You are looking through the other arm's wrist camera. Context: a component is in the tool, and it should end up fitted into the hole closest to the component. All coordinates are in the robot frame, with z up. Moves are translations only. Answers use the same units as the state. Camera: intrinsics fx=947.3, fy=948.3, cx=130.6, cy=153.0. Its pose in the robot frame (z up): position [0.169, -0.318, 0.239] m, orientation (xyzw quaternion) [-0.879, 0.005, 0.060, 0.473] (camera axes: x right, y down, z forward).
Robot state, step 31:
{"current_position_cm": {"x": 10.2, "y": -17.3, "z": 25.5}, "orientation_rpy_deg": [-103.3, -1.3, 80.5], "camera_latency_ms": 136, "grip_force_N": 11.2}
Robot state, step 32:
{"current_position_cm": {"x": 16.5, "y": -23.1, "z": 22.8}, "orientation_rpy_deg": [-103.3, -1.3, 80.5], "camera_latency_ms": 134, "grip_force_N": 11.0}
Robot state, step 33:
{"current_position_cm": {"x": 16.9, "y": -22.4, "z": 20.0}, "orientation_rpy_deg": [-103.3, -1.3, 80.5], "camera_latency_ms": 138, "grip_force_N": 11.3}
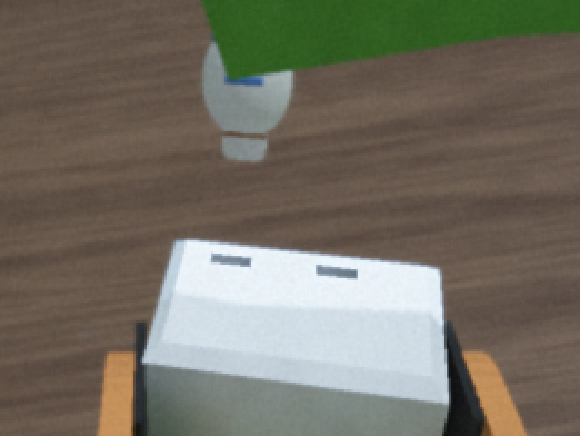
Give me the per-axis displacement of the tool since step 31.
{"x": 6.7, "y": -5.1, "z": -5.5}
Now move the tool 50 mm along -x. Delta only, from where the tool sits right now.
{"x": -5.0, "y": 0.0, "z": 0.0}
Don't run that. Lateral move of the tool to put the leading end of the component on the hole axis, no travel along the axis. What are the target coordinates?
{"x": 16.8, "y": -22.4, "z": 20.0}
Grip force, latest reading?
11.3 N
